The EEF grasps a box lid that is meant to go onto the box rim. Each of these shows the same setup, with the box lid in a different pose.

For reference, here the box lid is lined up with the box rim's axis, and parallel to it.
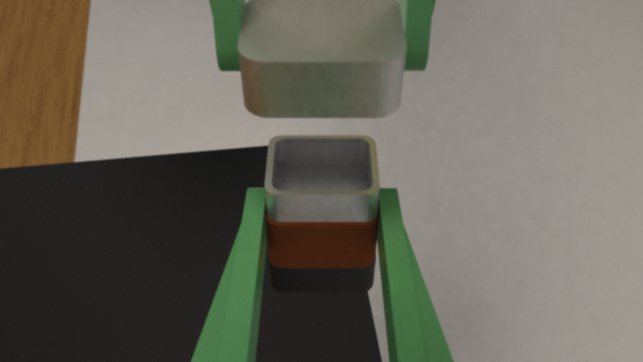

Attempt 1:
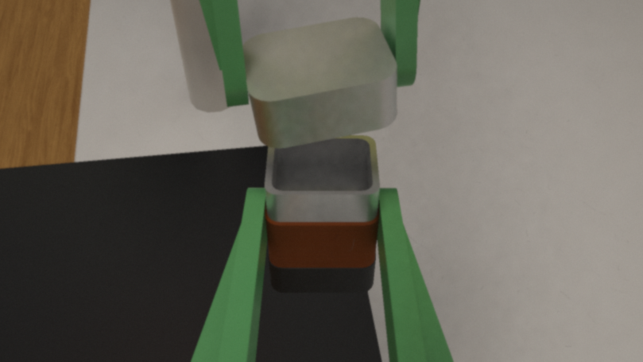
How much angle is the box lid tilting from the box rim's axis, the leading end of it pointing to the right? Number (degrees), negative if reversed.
5

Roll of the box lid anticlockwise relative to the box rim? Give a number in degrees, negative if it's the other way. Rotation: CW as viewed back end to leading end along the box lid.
11

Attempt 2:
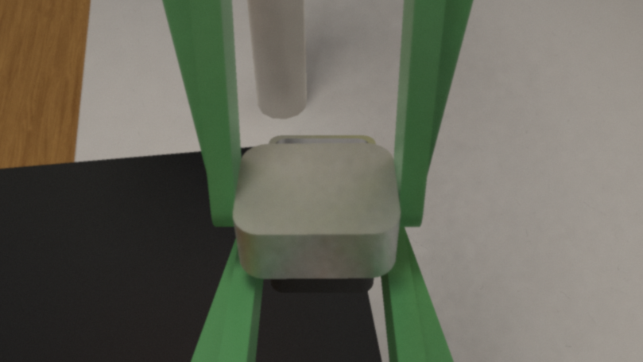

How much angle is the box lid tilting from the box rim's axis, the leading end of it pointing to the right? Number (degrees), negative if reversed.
1

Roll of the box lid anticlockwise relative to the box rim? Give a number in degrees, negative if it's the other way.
0

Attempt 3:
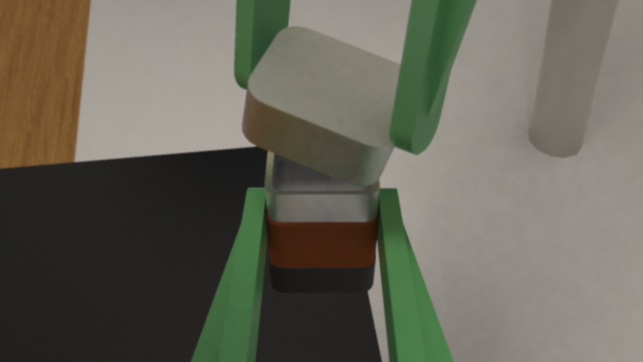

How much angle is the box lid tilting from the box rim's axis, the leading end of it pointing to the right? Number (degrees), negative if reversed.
-11

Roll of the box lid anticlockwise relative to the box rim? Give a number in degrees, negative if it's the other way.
-19

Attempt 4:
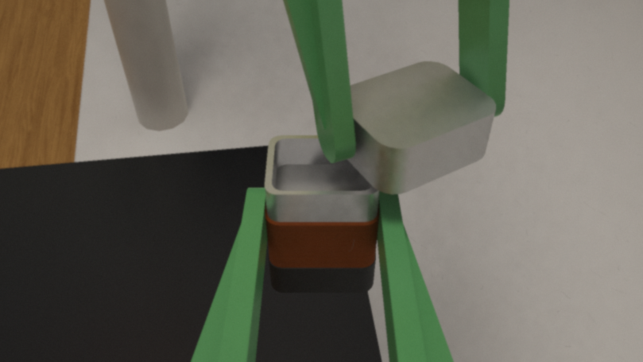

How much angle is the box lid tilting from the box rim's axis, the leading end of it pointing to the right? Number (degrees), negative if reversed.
0

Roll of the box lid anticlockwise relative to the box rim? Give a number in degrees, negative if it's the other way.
31
